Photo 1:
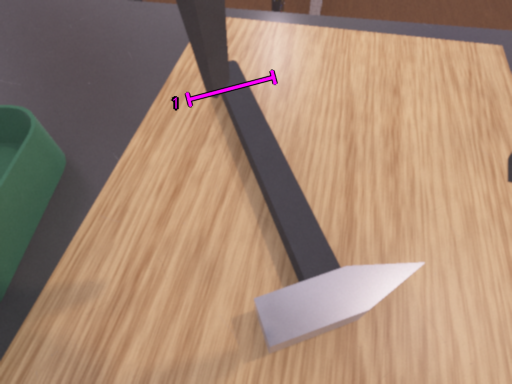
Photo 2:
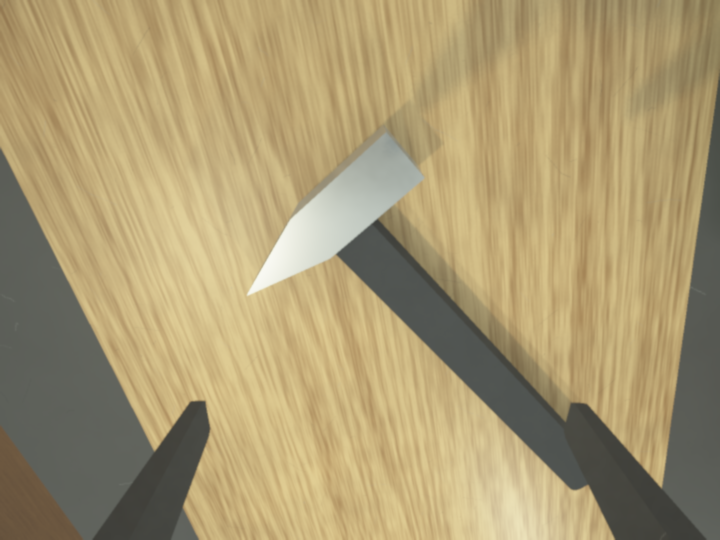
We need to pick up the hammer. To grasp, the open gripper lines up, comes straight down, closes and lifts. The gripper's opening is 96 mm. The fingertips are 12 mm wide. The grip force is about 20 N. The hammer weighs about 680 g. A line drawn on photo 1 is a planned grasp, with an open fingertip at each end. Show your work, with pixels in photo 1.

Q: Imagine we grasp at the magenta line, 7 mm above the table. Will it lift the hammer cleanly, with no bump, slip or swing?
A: Open fingertips: (188, 99) and (273, 77)
Way in: clear.
The fingers overlap it by 15 mm from their tips.
Width at the pads: 26 mm
Once gripped, the pads press on it head-on.
Weight: about 680 g
Center of mass: (316, 277), 222 mm horizontally from the middle of where it's gripped
That's more twist than the pads can resist.
Answer: No
